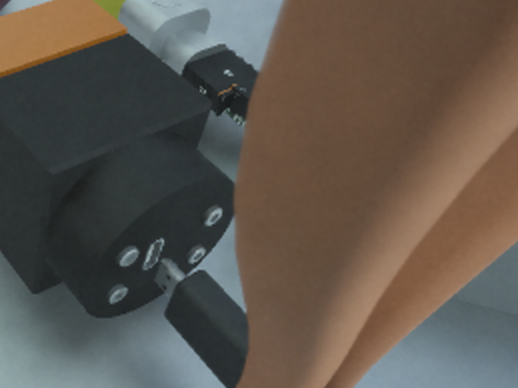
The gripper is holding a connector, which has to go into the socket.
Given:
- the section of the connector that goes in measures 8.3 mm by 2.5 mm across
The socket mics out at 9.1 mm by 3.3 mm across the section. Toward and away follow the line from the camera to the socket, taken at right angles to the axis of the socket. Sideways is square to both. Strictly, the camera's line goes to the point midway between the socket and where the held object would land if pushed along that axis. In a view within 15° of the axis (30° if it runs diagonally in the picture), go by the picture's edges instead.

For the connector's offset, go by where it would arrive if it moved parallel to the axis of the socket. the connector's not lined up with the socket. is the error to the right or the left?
to the left
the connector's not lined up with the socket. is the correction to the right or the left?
to the right
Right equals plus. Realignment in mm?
0.7 mm
